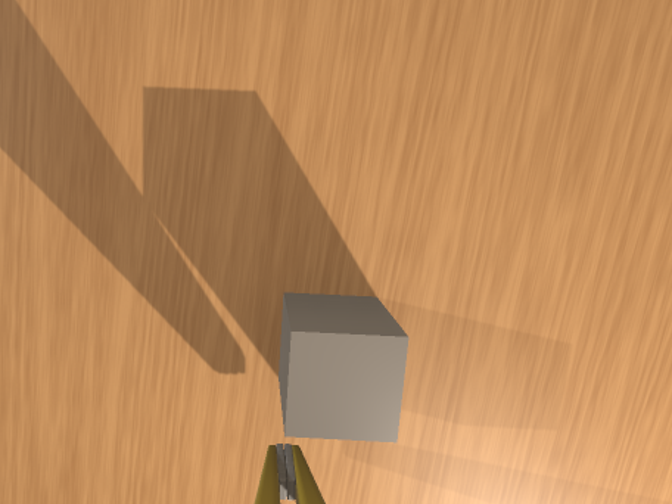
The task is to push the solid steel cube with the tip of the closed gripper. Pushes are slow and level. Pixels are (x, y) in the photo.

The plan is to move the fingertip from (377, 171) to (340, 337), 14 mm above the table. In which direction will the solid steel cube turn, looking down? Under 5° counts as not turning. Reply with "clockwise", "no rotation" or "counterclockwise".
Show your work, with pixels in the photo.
In the photo, it goes mostly down.
The center of mass is at (334, 360).
The push's line passes through the center of mass.
Pushing down, through the center of mass, slides it with almost no turn.
Answer: no rotation
